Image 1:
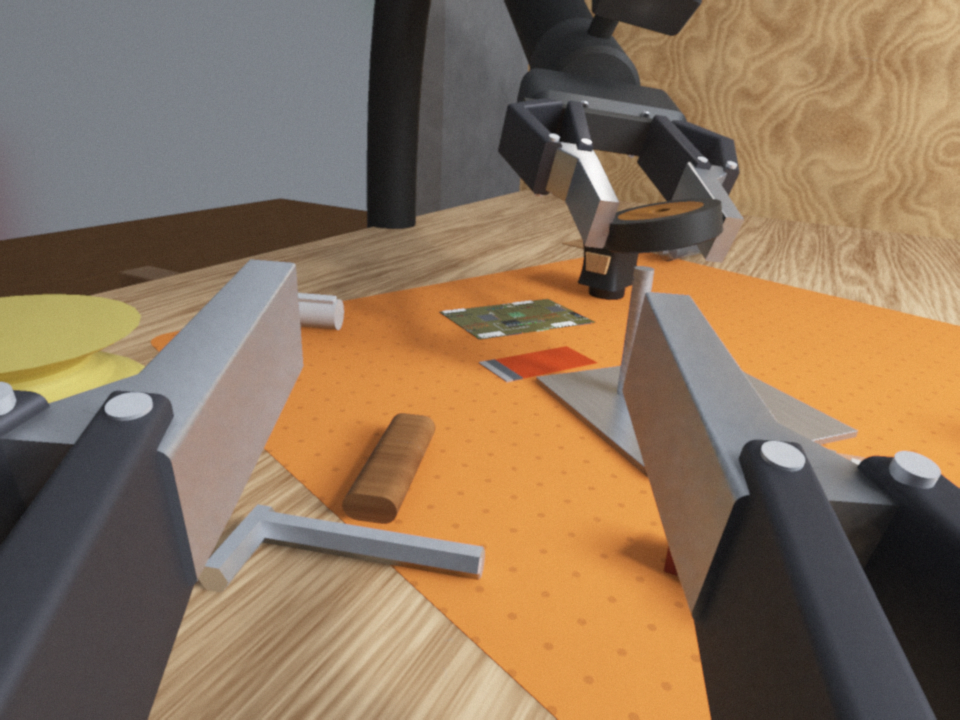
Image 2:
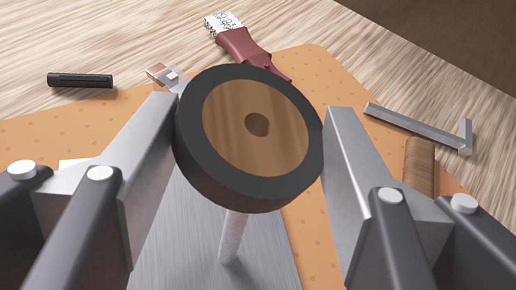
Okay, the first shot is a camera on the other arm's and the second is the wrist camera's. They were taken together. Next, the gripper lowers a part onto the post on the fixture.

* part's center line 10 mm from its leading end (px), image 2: [255, 128]
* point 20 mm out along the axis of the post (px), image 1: [651, 223]
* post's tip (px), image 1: [644, 268]
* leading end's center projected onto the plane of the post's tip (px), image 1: [657, 273]
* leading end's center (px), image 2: [243, 144]
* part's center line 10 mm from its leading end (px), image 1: [660, 216]
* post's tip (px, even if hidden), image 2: [243, 190]
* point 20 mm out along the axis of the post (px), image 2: [252, 157]
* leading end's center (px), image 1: [662, 239]
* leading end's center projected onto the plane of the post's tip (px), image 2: [238, 169]

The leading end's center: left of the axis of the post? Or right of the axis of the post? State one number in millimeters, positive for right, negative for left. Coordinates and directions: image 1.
6

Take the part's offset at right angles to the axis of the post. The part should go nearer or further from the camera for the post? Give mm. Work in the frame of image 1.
Further, 7 mm.

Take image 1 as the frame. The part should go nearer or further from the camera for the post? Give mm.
Further, 7 mm.

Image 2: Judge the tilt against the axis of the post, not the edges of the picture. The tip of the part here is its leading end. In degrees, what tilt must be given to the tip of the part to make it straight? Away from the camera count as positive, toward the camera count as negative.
-3°

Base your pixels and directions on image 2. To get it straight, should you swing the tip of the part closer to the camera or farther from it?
closer
